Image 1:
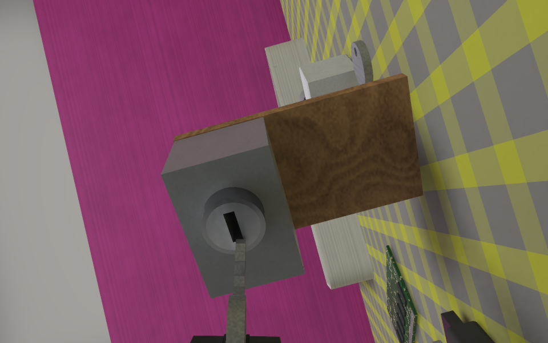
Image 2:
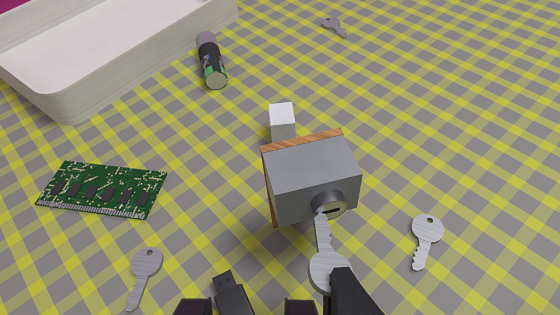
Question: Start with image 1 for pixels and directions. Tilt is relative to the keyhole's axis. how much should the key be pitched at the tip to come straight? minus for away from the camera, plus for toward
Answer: -12°

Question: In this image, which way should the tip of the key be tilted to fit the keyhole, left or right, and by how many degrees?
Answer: Left, 2 degrees

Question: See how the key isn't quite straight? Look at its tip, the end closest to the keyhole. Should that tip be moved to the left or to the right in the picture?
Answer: Left

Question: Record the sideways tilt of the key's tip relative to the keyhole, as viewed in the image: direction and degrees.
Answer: Right, 2°

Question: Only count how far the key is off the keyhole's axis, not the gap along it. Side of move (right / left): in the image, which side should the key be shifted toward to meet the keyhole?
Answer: Left

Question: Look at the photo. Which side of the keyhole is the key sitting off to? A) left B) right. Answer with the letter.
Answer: B

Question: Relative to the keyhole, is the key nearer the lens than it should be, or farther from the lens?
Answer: Farther

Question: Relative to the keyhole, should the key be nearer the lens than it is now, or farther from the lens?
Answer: Nearer

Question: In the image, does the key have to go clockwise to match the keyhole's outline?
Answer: No.

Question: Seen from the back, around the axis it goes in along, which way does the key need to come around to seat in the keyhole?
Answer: Counterclockwise

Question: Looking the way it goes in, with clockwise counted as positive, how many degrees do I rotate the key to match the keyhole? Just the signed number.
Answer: -15
